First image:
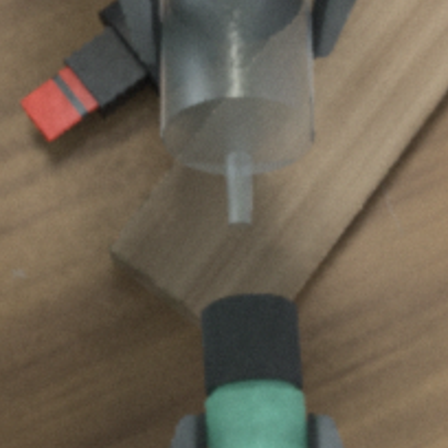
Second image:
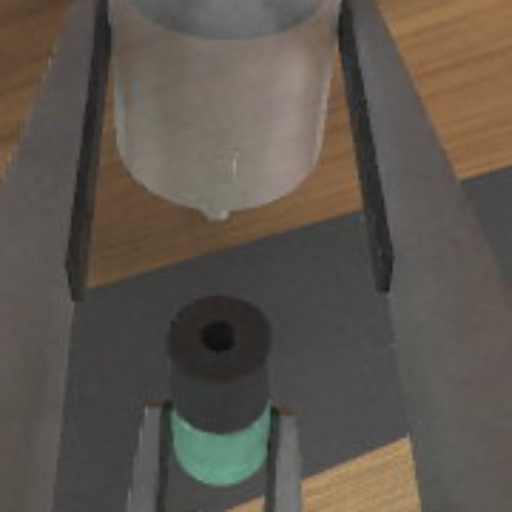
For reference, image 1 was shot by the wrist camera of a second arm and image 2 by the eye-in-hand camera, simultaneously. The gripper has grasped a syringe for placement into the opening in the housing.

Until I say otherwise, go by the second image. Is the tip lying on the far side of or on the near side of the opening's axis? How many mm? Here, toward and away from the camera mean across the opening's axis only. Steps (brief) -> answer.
The second image: tip at (216, 209), opening at (219, 336)
The first image: tip at (240, 226), opening at (249, 309)
Let g be the gap along the axis, d the offset away from the second image's camera, and s the offset to the right in the second image
s ≈ 0.0 mm
In the second image it looks 14.0 mm out along the axis: 0.58 g + 0.81 d = 14.0
In the first image it looks 11.6 mm out along the axis: 0.94 g - 0.33 d - 0.02 s = 11.6
Solving: g = 14.7 mm, d = 6.8 mm
Answer: Far side, 6.8 mm

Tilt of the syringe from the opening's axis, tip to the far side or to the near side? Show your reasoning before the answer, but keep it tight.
If it were straight, the syringe would be seen about 42° from end-on
It's seen about 40° from end-on
Its tail end leans 42 - 40 = 2° to the near side, so its tip points to the far side
Answer: Far side

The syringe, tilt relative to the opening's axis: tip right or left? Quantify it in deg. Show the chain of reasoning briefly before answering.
Tip at (216, 209)
20 mm back along its center line: (221, 82)
If it were straight, that would be at (213, 77)
The difference has a component of 7.7 px right
At about 9.76 px/mm, that's 7.7 / 9.76 = 0.8 mm
Its tail end leans asin(0.8 / 20) = 2° that way, so its tip points left
Answer: Left, 2°
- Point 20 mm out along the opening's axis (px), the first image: (240, 165)
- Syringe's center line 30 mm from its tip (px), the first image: (236, 27)
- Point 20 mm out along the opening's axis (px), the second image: (216, 223)
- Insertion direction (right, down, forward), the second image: [0.00, 0.78, 0.63]
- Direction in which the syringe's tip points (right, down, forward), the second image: [-0.04, 0.75, 0.66]
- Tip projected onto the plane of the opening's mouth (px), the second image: (218, 289)
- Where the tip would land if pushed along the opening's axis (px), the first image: (246, 326)

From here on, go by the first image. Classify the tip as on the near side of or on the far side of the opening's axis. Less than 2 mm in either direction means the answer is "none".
Far side

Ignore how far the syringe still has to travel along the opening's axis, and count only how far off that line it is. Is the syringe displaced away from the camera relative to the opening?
Yes
